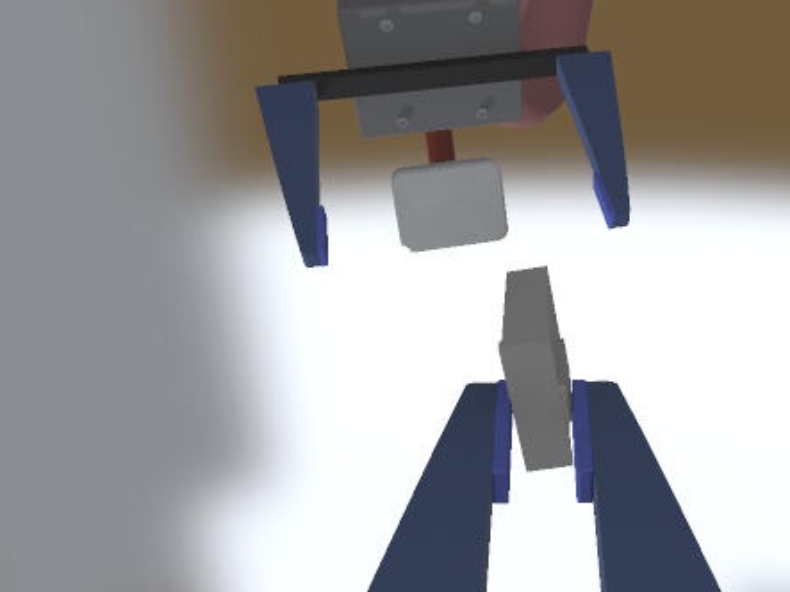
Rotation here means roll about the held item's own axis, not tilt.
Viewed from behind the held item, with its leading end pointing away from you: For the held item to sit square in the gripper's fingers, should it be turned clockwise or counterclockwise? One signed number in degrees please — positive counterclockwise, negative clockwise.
-9.3
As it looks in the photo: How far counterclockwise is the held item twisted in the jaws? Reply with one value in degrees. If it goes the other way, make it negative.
+9.3
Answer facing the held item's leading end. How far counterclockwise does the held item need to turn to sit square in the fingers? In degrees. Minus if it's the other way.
+9.3
